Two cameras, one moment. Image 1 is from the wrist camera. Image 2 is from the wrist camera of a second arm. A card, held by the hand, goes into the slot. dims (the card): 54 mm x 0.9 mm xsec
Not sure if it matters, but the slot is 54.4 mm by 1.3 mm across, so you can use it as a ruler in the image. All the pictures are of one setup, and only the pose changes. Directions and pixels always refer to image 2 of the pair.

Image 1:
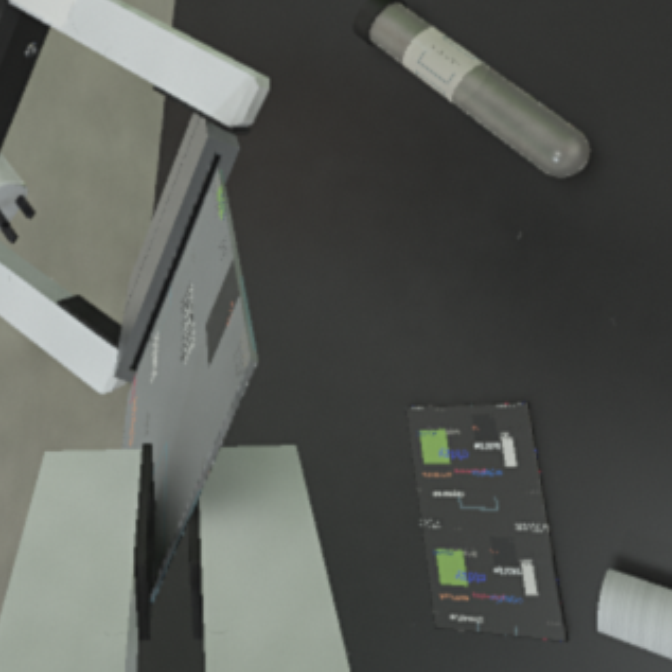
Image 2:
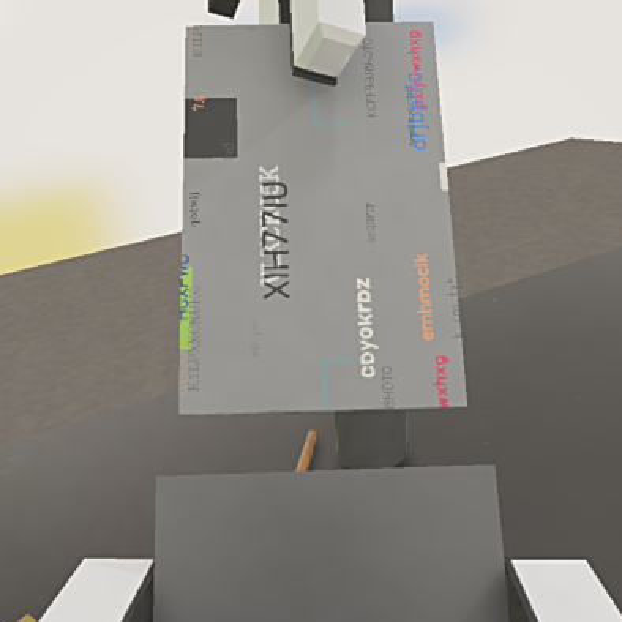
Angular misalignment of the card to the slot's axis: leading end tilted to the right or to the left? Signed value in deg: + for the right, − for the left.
-0.2
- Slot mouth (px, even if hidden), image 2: (325, 472)

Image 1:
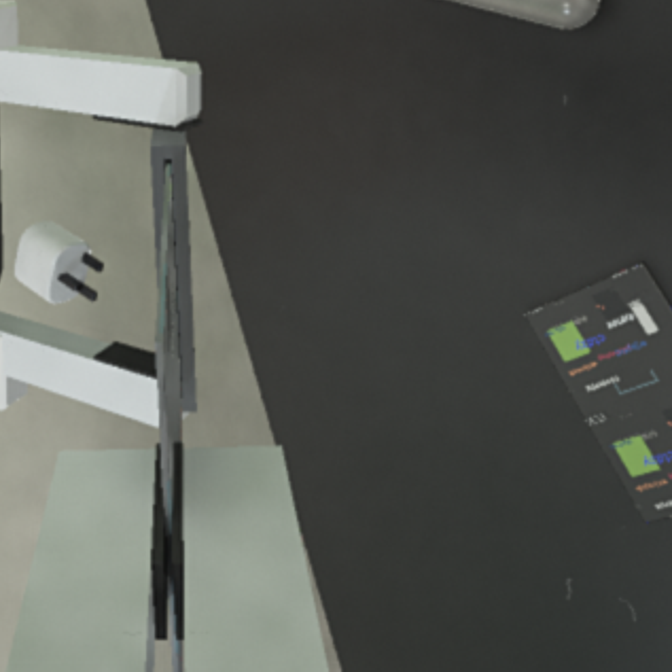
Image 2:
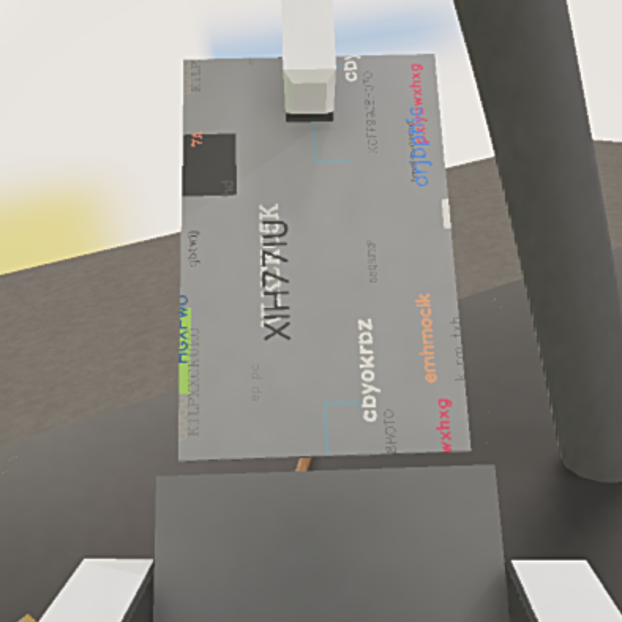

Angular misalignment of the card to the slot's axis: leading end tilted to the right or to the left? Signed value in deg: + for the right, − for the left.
0.0
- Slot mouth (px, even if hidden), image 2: (325, 472)

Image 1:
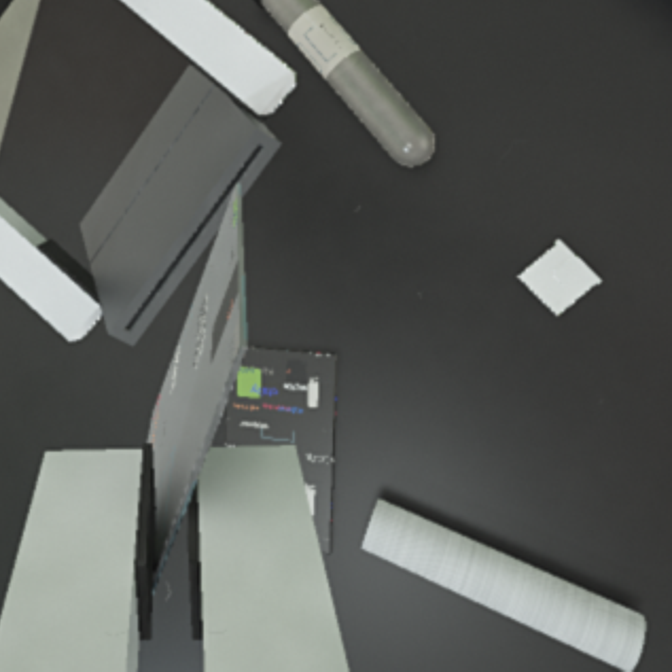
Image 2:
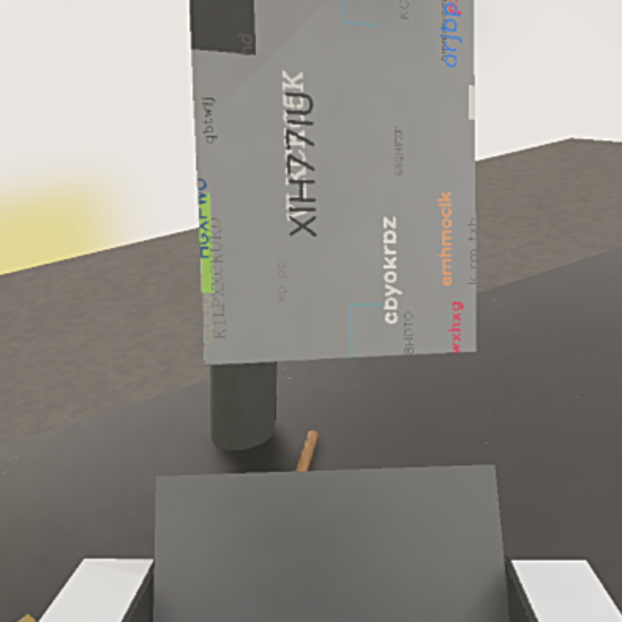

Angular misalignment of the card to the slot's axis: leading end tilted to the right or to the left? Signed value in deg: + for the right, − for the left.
-1.0
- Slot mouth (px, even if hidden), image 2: (325, 472)

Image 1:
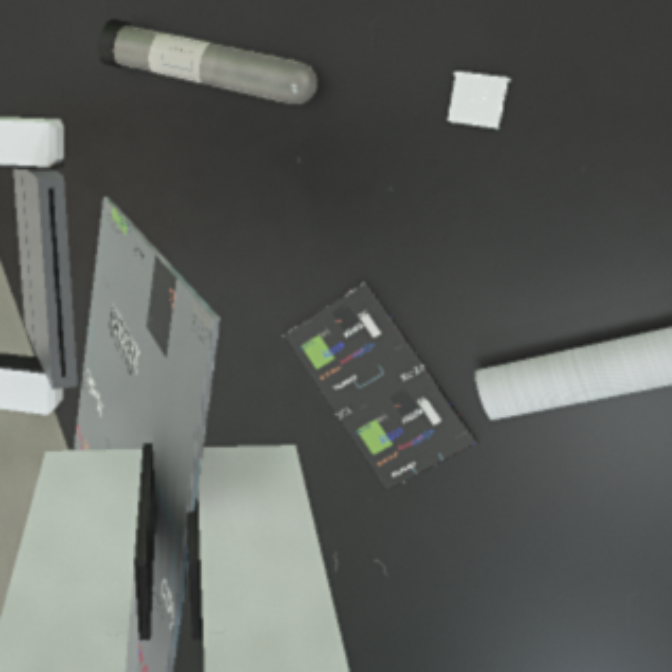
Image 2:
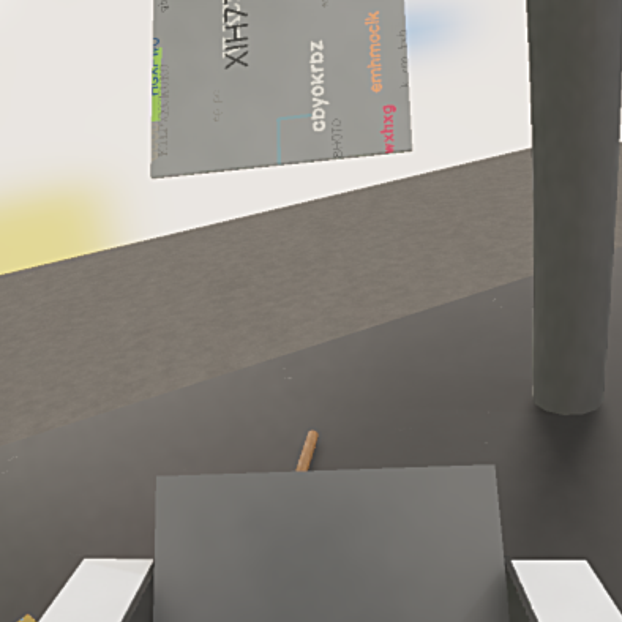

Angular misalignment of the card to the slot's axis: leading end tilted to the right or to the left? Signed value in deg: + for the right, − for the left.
-0.5
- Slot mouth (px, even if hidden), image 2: (325, 472)
